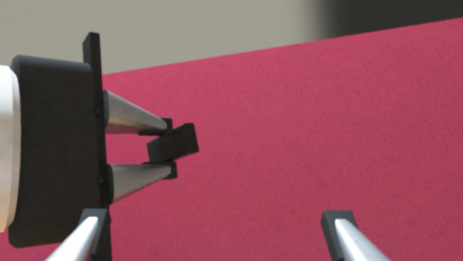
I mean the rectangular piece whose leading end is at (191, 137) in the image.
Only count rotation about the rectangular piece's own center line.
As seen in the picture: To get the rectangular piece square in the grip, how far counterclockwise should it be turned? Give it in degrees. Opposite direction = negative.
-5
